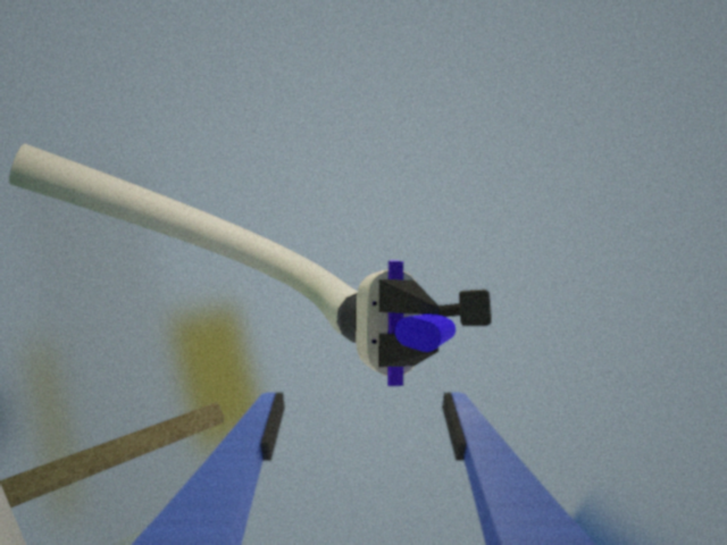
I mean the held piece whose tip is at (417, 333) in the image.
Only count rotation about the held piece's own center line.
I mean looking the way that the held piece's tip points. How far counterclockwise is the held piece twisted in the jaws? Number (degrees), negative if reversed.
+14.1
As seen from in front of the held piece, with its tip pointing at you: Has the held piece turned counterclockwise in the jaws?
No
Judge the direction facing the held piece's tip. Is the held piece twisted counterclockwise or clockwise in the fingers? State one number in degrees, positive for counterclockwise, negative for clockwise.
-14.1
